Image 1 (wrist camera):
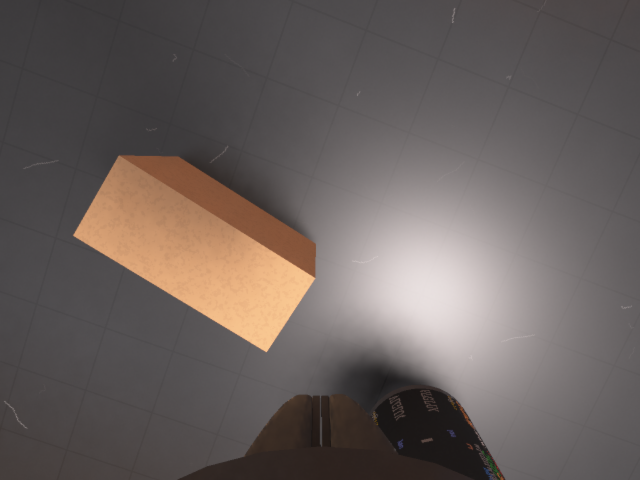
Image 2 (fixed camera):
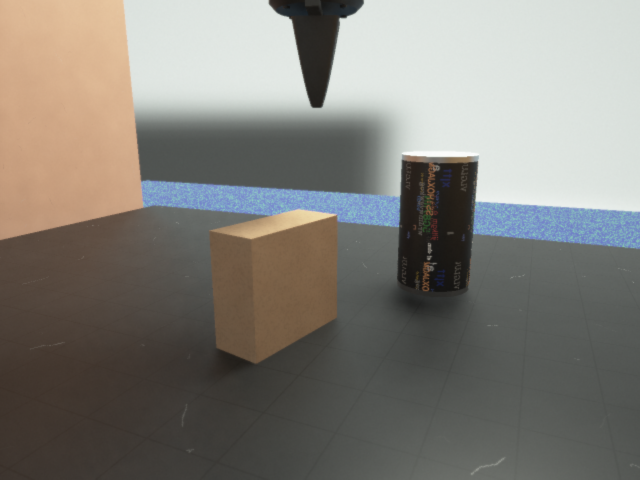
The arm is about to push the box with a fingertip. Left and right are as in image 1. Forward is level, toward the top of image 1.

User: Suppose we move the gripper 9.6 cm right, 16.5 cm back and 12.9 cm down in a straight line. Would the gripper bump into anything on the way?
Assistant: Yes
